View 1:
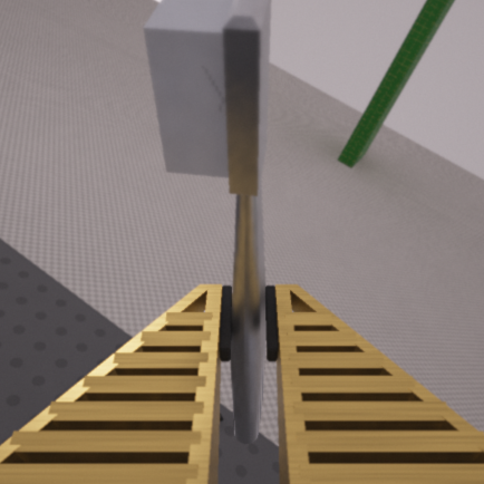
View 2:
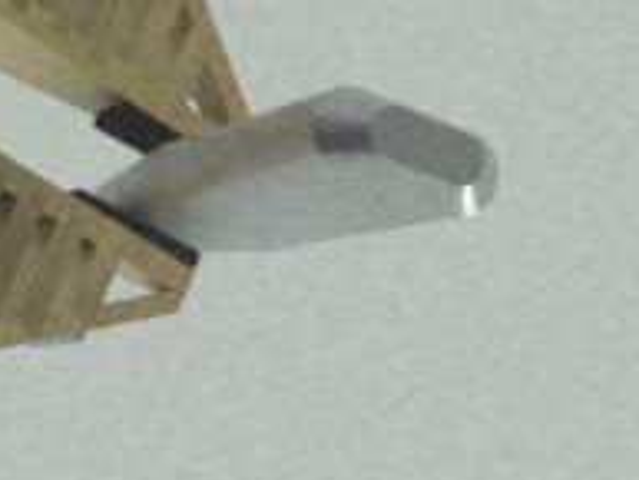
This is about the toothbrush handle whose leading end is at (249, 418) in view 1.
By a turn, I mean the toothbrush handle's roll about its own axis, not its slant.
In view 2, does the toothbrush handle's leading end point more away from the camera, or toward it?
toward
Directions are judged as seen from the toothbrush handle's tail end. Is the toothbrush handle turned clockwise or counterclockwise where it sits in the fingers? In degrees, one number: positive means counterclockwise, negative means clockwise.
-8
